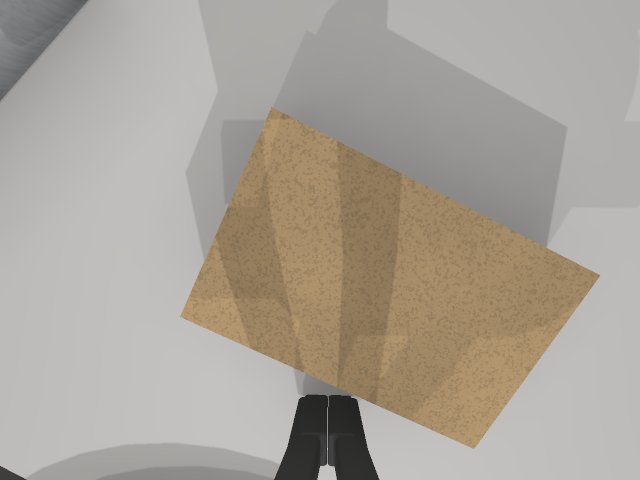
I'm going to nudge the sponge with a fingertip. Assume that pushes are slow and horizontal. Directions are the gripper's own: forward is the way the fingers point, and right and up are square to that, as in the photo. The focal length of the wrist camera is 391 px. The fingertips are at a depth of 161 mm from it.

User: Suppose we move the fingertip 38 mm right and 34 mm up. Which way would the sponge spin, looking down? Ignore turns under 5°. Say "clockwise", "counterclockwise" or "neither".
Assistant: counterclockwise

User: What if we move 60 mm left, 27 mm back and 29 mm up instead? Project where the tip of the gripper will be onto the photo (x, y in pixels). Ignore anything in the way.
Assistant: [147, 385]

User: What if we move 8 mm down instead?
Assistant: [328, 425]
